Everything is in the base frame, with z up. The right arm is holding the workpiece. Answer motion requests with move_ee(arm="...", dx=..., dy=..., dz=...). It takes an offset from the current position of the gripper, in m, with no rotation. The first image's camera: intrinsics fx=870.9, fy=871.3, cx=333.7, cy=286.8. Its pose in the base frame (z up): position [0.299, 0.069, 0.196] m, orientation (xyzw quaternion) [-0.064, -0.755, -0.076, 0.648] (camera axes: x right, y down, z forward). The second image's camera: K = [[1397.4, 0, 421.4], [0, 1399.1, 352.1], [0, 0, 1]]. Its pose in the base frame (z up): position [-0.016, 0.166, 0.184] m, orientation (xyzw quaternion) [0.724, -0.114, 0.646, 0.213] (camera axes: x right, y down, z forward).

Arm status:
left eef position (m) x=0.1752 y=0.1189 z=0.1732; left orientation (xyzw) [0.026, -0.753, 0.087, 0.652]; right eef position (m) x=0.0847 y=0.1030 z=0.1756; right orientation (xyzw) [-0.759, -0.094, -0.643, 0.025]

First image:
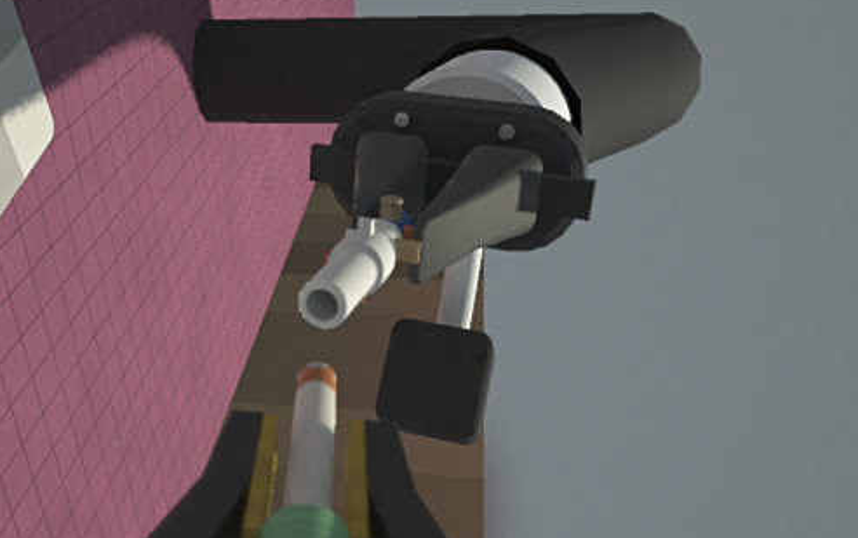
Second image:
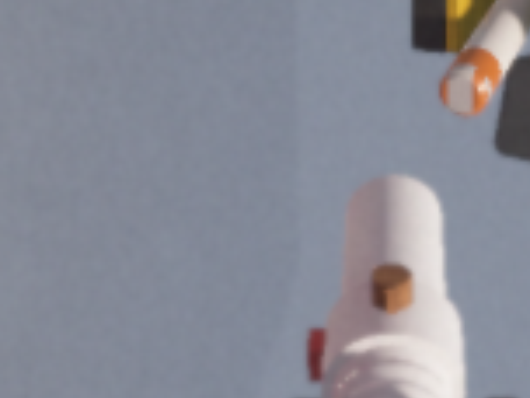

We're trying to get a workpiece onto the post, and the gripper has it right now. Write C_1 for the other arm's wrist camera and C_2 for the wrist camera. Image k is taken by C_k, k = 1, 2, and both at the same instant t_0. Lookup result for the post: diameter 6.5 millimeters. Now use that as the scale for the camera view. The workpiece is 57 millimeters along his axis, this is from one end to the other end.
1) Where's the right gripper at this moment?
x=0.0847 y=0.1030 z=0.1756
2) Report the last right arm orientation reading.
[-0.759, -0.094, -0.643, 0.025]
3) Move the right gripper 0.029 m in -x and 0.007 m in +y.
move_ee(arm="right", dx=-0.0290, dy=0.0070, dz=0.0000)
